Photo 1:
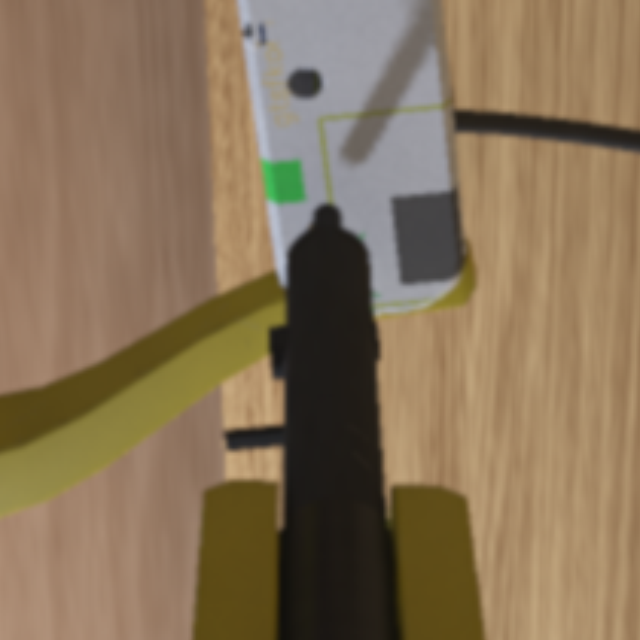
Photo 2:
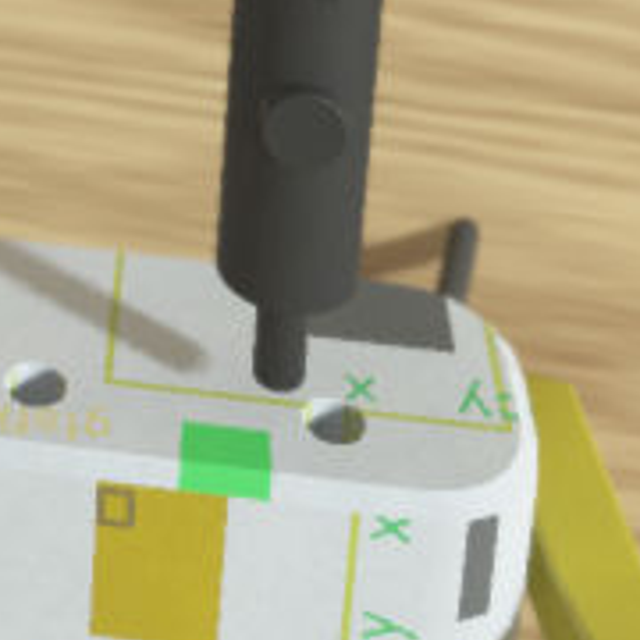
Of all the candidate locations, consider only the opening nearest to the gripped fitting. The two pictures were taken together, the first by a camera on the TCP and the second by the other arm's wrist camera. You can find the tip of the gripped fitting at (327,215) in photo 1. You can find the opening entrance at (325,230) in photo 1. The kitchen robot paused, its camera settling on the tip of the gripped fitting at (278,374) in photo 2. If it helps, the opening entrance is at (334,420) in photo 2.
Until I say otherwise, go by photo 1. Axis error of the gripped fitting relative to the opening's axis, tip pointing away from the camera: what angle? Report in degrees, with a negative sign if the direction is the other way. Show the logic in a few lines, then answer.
If it were straight, the gripped fitting would be seen about 36° from end-on
It's seen about 36° from end-on
Its tail end leans 36 - 36 = 0°
=> 0
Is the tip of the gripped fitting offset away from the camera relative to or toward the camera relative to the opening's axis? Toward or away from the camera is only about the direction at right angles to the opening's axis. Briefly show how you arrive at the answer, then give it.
Photo 1: tip at (327,215), opening at (325,230)
Photo 2: tip at (278,374), opening at (334,420)
Let g be the gap along the axis, d the offset away from photo 1's camera, and s the offset to the right in photo 1
s ≈ 0.3 mm
In photo 1 it looks -1.7 mm out along the axis: 0.6 g + 0.8 d = -1.7
In photo 2 it looks 2.1 mm out along the axis: 0.77 g + 0.01 d + 0.63 s = 2.1
Solving: g = 2.5 mm, d = -4.0 mm
=> toward
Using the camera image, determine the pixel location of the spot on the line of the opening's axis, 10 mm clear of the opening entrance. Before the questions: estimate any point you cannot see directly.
(326,284)
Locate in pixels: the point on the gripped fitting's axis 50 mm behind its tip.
(335,562)
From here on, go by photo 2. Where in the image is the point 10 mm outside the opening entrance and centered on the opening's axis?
(345,294)
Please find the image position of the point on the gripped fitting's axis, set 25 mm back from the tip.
(303,49)
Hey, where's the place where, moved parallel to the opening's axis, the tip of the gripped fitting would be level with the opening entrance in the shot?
(275,406)
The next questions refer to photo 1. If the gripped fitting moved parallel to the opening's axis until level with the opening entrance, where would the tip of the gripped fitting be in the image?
(326,202)
